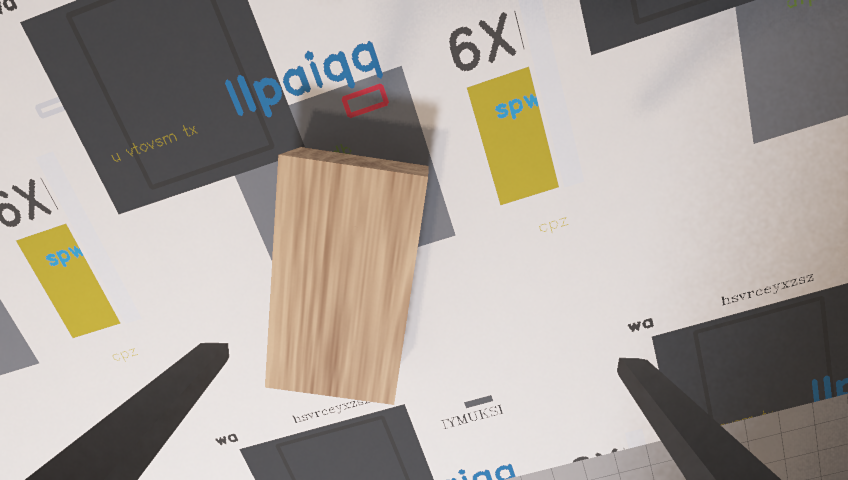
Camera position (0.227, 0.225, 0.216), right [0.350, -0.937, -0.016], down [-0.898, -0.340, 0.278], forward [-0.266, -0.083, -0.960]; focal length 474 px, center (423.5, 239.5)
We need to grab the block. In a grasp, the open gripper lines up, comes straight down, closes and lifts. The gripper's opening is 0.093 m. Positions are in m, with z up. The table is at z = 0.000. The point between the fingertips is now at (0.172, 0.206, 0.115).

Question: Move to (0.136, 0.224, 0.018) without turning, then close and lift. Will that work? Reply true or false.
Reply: true

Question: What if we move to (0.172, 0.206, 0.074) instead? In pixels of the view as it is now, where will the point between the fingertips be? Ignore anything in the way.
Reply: (425, 291)

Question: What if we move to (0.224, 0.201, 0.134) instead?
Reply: (550, 171)

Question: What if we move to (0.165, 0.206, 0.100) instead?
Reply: (415, 347)

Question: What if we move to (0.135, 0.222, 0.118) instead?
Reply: (311, 462)

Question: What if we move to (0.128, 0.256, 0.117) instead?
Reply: (175, 439)

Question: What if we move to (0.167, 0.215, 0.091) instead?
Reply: (388, 319)

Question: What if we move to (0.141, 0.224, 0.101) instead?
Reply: (326, 402)

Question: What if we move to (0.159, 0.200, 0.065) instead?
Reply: (429, 317)
